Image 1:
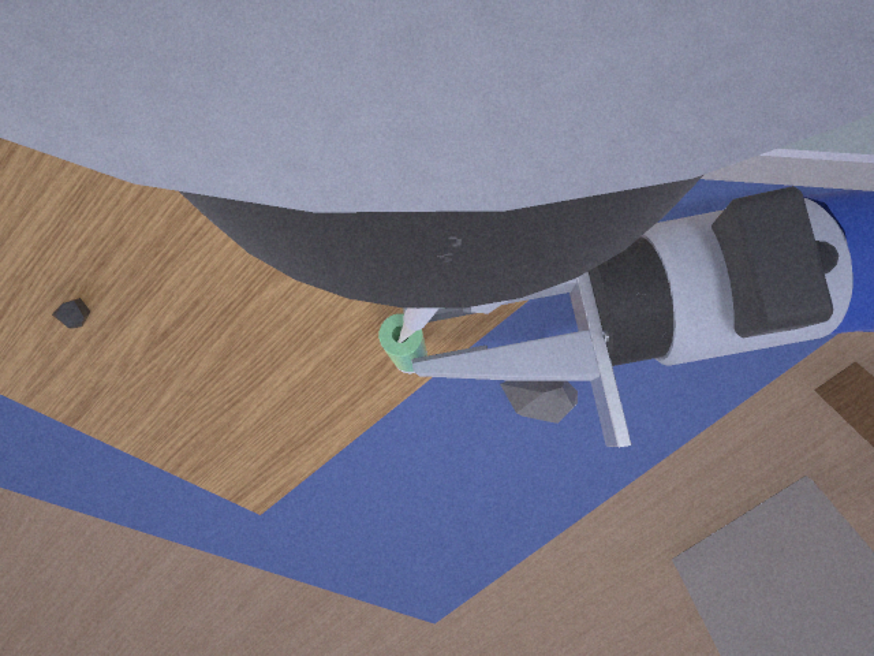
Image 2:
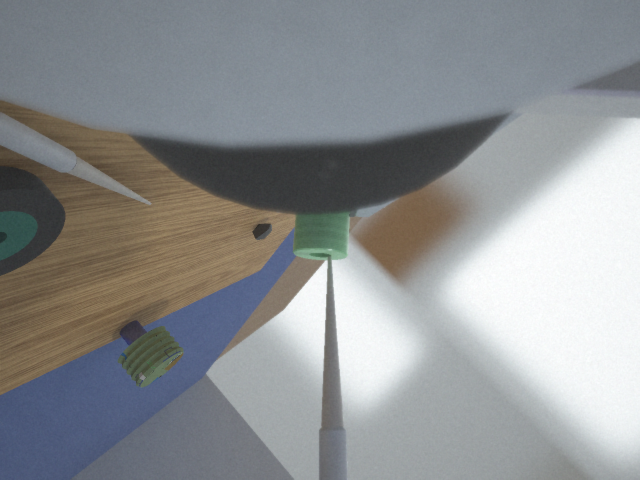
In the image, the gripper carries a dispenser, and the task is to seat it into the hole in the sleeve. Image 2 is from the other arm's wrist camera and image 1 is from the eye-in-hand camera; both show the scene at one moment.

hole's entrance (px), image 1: [400, 334]
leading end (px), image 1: [399, 341]
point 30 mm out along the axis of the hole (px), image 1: [393, 319]
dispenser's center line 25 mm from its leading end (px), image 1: [405, 332]
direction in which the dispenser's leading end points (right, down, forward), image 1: [-0.16, 0.17, 0.97]
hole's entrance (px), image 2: [320, 255]
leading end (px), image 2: [329, 256]
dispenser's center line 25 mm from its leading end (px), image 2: [330, 327]
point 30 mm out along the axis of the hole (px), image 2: [314, 342]
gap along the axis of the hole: 0 mm
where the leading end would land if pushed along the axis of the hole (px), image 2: [329, 256]
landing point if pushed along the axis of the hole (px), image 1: [399, 341]

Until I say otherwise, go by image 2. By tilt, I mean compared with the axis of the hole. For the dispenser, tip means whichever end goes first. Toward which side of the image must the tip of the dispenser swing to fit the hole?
Right

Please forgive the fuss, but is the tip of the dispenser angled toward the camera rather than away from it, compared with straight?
No

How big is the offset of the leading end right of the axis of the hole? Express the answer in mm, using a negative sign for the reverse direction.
3

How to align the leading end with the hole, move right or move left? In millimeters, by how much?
3 mm left

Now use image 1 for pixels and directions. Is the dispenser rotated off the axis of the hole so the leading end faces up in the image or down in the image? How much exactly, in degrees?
2° up

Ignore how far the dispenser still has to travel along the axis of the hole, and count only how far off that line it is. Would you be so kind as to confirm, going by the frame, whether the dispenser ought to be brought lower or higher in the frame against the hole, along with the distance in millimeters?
Higher, 3 mm

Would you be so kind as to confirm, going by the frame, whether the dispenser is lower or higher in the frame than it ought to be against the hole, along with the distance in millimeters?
Lower, 3 mm
